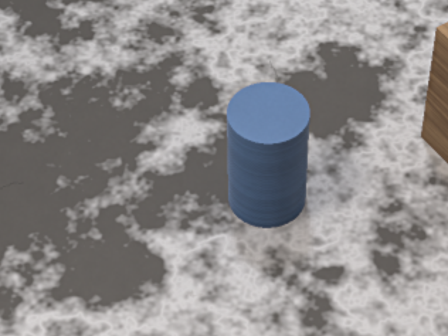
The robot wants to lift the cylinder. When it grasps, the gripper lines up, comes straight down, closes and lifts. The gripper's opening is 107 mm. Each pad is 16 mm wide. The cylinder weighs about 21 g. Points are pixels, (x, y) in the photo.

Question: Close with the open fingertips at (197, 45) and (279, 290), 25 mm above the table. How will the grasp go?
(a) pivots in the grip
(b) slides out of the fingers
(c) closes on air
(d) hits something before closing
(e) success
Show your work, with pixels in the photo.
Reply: Way in: clear.
The fingers overlap it by 18 mm from their tips.
Width at the pads: 24 mm
Once gripped, the pads press on it about 15° from head-on.
Weight: about 21 g
Center of mass: (267, 156), 9 mm horizontally from the middle of where it's gripped
The pads can hold that.
Answer: e
